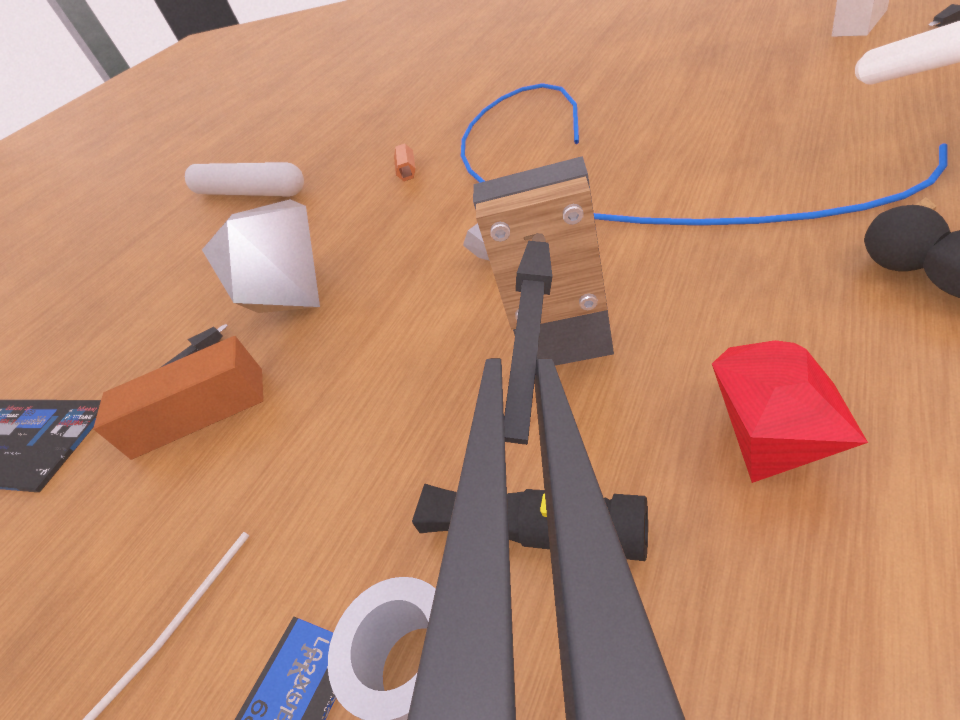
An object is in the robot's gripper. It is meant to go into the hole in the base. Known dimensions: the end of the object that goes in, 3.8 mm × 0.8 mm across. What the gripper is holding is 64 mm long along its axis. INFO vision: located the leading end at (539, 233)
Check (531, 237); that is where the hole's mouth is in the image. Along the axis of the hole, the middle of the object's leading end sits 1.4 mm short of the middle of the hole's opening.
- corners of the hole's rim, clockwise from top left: (523, 236), (538, 233), (539, 237), (524, 240)
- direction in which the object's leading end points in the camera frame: [0.14, -0.84, 0.53]
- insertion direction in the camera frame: [-0.01, -0.71, 0.71]
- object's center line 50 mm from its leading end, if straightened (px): (558, 359)
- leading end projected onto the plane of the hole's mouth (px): (539, 231)
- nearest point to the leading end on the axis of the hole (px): (531, 239)
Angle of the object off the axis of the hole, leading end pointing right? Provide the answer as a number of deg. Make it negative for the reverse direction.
10.8
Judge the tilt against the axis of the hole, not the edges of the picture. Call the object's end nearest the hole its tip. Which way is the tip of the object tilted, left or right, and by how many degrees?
Right, 10.8 degrees
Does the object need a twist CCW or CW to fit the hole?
It needs a 15.3° twist CCW.
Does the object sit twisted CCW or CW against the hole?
It sits twisted 15.3° CW.
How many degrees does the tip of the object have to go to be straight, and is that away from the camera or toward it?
11.2°, away from the camera
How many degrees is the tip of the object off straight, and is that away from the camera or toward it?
11.2°, toward the camera
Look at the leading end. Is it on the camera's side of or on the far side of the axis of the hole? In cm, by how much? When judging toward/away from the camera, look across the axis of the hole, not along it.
camera's side, 0.15 cm
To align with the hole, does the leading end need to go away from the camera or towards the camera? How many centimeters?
away, 0.15 cm
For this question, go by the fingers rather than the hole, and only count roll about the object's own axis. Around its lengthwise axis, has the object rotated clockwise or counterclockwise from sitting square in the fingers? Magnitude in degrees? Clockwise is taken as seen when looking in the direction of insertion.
counterclockwise, 0.9 degrees
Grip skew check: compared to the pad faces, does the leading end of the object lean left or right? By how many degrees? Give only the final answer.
right, 8.2 degrees
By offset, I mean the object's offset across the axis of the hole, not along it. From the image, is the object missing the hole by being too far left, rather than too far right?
No
